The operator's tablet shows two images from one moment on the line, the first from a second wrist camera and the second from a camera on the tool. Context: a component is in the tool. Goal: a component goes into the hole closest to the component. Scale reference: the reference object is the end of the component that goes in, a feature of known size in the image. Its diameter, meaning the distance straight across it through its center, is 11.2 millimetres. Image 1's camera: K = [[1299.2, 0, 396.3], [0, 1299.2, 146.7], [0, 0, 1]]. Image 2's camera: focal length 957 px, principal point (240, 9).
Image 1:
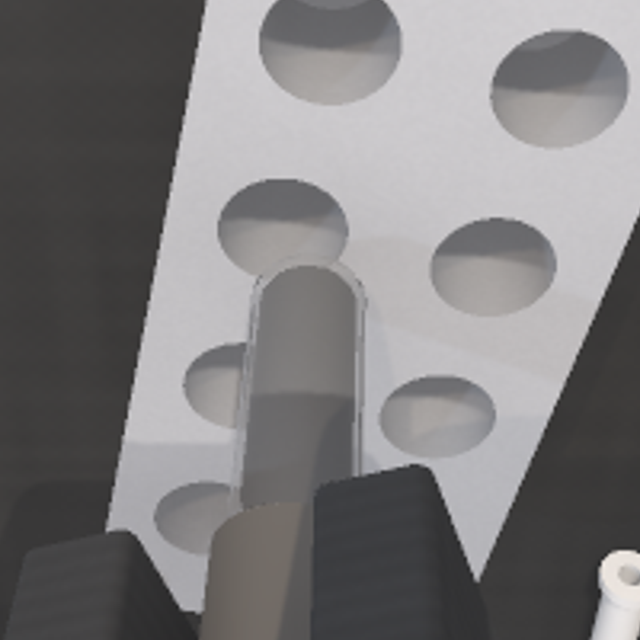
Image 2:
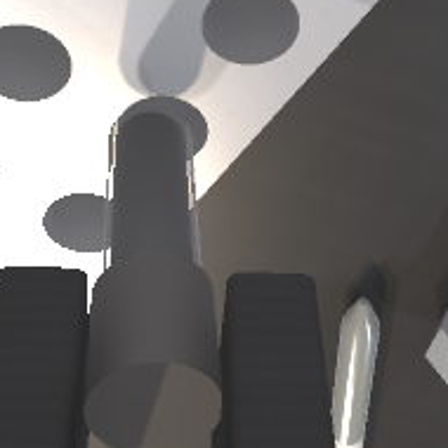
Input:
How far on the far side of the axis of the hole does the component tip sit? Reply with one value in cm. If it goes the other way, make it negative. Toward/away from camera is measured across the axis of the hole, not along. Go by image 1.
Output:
+0.32

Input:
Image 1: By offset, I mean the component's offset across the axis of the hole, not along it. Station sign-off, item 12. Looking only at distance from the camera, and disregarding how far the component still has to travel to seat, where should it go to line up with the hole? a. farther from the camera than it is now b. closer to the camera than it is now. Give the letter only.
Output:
b

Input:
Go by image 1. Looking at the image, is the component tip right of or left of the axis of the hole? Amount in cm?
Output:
right, 0.29 cm

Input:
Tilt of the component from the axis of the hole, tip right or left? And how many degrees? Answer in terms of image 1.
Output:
right, 1 degree

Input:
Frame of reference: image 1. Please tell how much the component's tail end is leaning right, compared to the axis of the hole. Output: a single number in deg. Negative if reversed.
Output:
-1

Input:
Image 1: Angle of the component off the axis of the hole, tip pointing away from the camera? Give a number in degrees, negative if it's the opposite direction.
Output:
-5
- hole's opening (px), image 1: (283, 231)
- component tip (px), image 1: (309, 290)
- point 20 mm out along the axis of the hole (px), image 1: (274, 370)
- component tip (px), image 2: (150, 134)
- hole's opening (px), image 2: (162, 131)
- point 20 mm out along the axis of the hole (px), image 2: (156, 237)
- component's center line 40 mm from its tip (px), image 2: (153, 375)
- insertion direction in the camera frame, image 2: [-0.03, -0.56, 0.83]
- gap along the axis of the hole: 0.52 cm
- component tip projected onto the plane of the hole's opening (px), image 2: (151, 109)
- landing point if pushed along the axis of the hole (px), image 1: (310, 257)

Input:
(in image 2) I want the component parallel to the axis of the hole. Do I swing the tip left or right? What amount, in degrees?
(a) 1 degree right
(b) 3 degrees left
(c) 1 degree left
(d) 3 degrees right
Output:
d

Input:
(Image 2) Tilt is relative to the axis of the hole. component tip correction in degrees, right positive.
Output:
3
